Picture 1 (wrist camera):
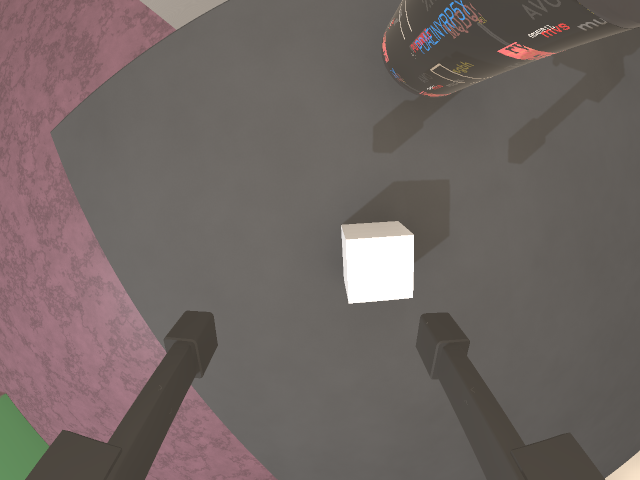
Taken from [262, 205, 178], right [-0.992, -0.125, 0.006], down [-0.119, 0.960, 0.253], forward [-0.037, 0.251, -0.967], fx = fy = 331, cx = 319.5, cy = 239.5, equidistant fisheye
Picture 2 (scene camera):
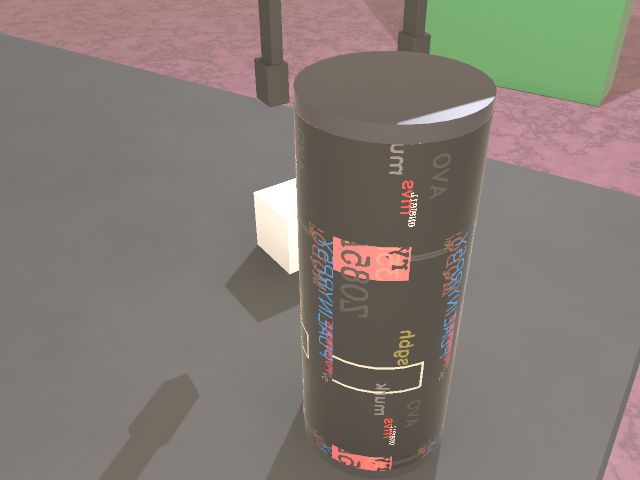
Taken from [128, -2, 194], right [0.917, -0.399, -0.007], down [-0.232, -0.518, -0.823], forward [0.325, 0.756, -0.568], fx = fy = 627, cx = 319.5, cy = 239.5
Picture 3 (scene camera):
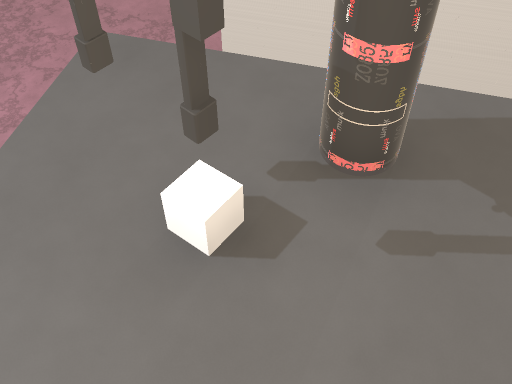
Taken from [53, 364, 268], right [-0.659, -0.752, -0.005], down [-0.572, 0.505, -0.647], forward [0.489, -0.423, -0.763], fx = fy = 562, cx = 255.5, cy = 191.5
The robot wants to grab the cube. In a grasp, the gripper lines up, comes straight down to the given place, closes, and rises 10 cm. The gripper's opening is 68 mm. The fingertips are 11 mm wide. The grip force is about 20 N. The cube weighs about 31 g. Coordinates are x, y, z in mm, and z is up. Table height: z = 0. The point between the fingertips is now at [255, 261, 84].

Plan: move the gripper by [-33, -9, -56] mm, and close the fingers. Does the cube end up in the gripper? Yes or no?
Yes
